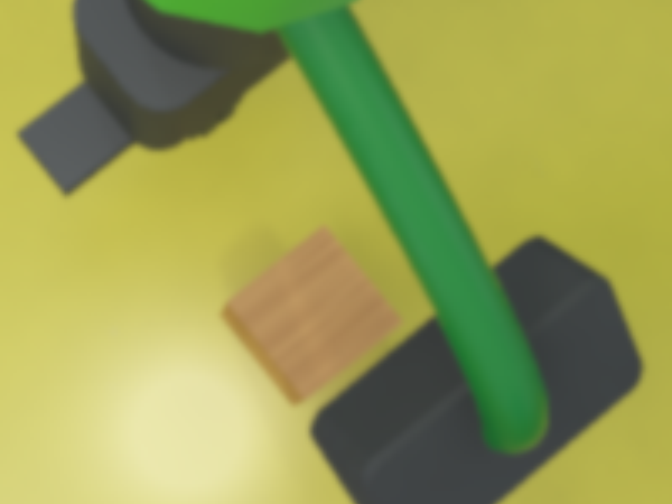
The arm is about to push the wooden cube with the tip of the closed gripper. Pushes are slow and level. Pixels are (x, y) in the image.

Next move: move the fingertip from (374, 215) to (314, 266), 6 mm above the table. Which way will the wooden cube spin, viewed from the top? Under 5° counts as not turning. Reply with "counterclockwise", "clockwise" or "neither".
counterclockwise
